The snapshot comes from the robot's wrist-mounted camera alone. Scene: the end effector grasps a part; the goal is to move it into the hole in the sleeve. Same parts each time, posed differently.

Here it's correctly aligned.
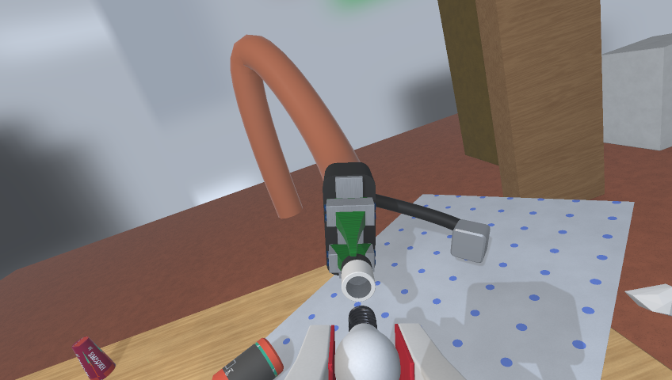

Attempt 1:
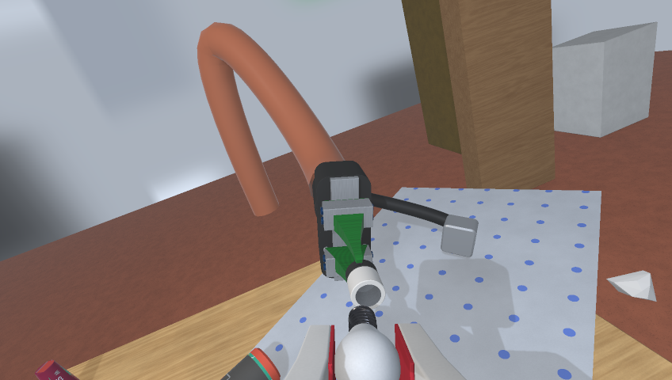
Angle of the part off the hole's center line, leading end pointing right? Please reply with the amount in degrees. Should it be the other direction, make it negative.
6
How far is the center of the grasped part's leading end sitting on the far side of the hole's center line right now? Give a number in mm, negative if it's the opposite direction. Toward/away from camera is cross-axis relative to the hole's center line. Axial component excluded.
-3.3
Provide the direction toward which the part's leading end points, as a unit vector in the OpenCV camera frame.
[0.02, -0.29, 0.96]
